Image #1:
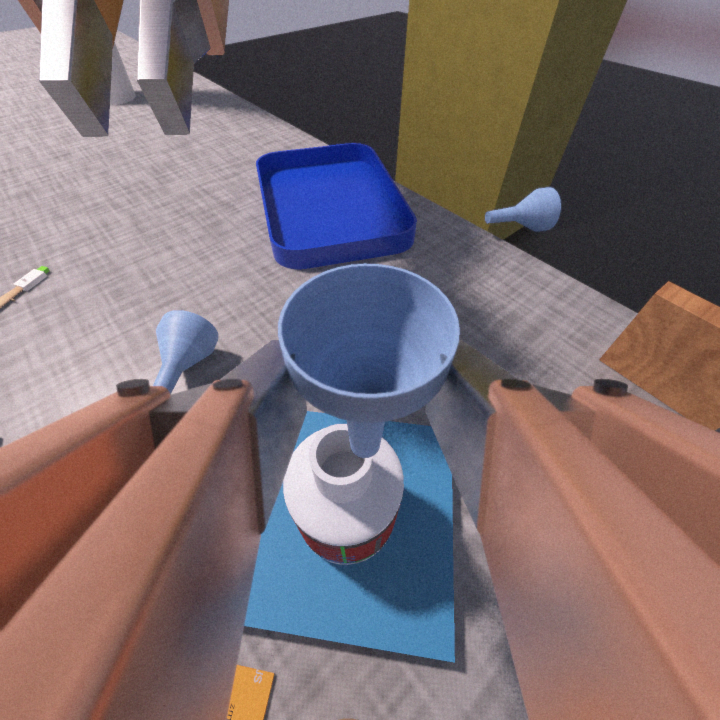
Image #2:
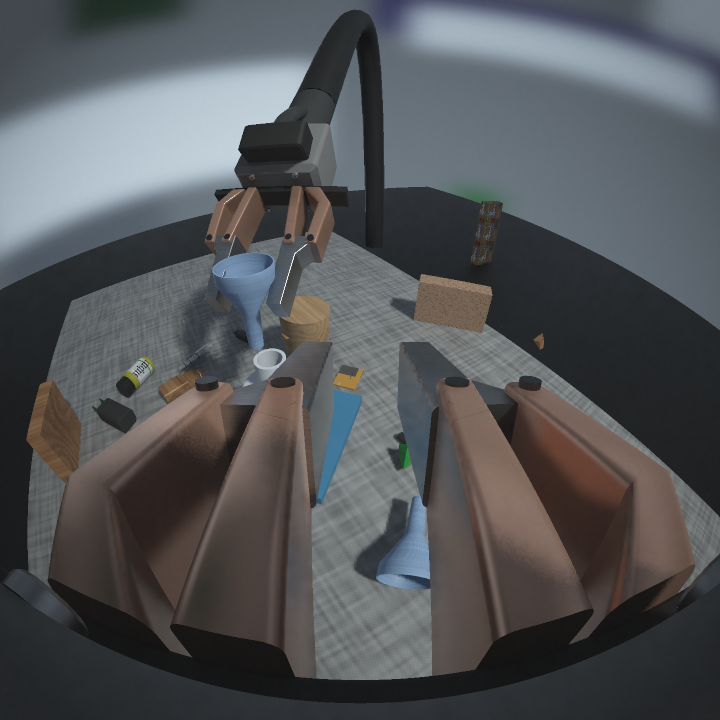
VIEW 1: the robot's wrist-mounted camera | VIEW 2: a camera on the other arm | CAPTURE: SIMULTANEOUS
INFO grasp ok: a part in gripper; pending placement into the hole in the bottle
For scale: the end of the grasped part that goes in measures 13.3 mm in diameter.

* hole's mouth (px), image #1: (341, 452)
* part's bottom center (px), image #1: (365, 443)
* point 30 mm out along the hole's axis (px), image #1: (337, 414)
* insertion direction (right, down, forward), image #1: [0.00, 0.61, 0.79]
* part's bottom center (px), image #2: (256, 345)
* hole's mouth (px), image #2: (269, 358)
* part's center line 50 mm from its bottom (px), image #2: (246, 283)
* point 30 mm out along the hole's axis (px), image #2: (263, 324)
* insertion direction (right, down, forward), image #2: [-0.03, 0.77, 0.63]
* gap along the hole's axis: 10.2 mm
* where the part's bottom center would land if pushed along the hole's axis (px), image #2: (258, 356)
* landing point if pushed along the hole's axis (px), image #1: (364, 455)
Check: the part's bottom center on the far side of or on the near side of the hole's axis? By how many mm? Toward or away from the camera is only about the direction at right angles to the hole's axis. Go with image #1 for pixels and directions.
near side, 1.5 mm
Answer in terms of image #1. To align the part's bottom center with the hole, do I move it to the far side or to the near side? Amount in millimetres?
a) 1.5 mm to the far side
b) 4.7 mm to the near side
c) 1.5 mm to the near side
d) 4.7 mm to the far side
a
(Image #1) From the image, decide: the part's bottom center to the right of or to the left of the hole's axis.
right
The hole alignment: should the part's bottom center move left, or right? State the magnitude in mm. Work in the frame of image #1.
left, 9.0 mm
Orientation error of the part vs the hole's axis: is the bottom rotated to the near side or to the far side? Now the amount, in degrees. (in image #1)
0°
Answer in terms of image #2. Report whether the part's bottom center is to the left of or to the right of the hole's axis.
left
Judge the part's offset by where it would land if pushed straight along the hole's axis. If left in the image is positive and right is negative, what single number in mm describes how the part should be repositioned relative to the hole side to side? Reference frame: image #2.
-7.6 mm
